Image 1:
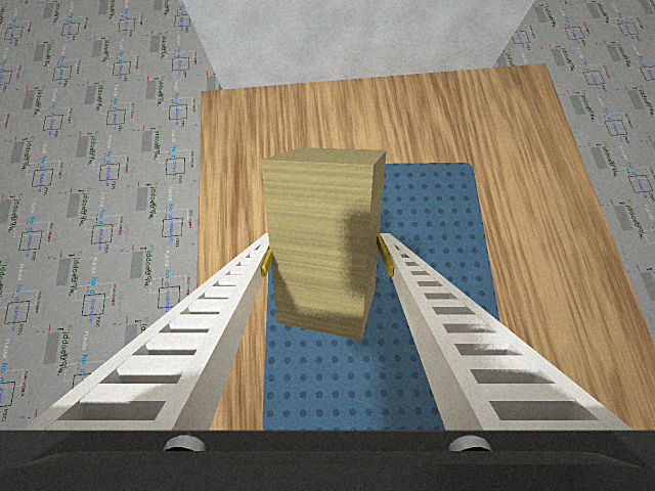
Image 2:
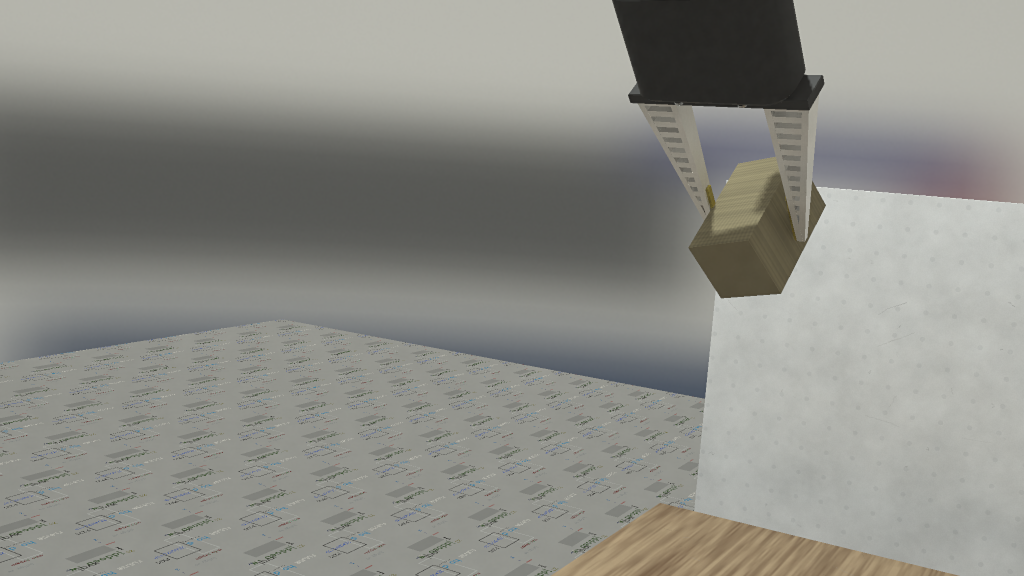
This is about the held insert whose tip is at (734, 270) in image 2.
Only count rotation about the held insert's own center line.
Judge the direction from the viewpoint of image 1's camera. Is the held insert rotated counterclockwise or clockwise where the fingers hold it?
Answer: clockwise
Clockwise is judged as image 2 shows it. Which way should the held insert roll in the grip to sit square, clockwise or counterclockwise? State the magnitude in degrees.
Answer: clockwise, 16.5°
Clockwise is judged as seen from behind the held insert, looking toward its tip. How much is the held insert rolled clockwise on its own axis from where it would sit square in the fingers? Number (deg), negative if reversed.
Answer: 16.5
